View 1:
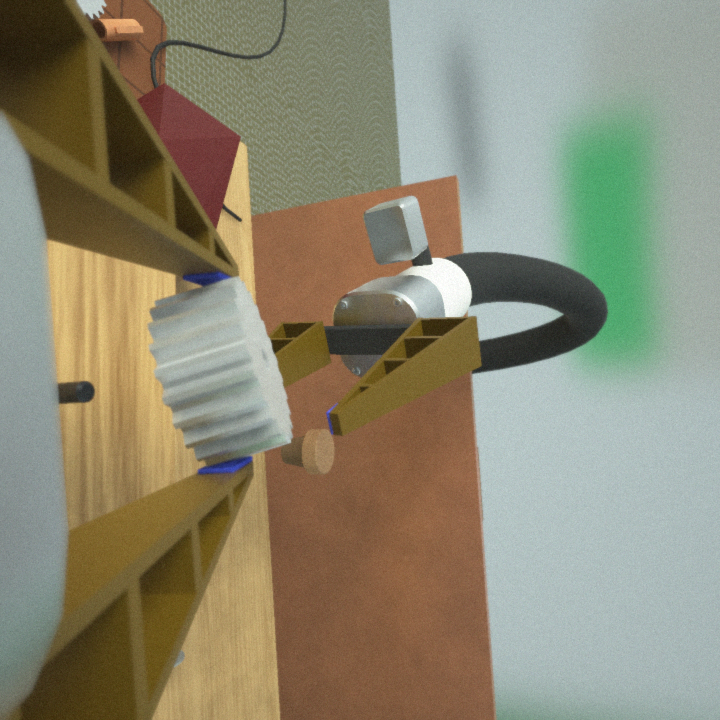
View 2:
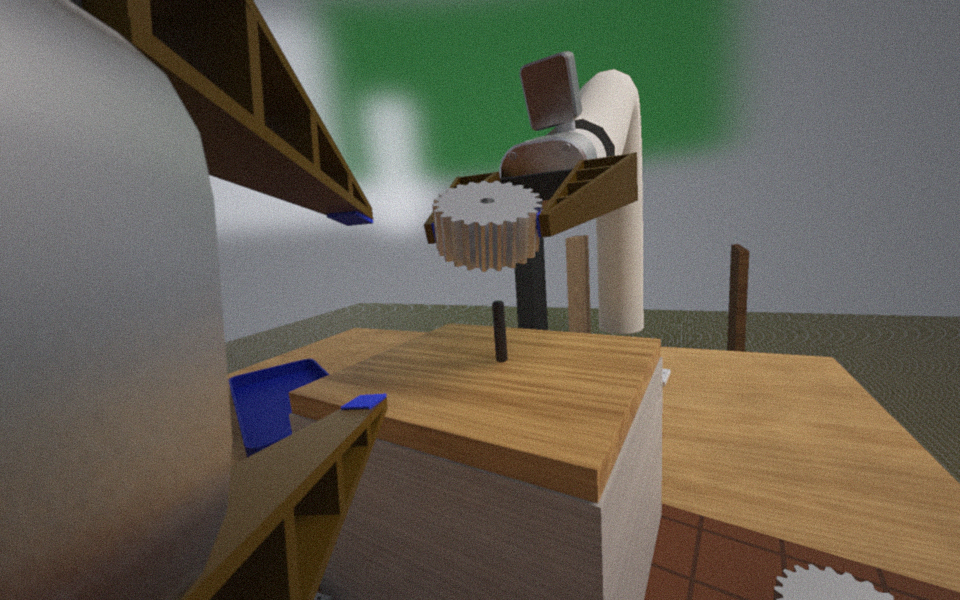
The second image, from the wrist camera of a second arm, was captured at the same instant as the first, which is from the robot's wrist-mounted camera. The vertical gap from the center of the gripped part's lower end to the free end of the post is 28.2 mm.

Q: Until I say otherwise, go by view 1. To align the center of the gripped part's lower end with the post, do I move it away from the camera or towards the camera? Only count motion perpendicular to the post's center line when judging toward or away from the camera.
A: Towards
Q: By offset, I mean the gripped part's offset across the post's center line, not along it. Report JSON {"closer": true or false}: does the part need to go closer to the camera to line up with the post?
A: {"closer": true}
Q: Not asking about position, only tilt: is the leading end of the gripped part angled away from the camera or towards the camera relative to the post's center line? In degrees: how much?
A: 22.6° towards
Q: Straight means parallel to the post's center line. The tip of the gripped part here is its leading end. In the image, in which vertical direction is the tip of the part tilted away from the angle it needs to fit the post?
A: Down
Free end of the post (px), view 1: (88, 391)
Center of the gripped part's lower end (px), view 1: (190, 382)
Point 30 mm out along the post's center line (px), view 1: (176, 386)
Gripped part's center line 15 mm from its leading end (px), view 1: (244, 366)
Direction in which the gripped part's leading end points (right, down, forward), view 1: [-0.95, 0.30, -0.06]
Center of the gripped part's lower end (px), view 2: (487, 244)
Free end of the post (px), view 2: (497, 301)
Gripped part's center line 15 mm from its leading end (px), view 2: (487, 213)
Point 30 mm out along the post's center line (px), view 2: (493, 239)
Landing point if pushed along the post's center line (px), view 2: (492, 304)
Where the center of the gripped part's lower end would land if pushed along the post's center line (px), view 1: (111, 388)
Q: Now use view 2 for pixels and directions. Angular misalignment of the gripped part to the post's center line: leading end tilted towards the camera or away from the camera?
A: Away
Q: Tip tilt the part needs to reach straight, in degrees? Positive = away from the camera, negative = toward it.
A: -26.0°
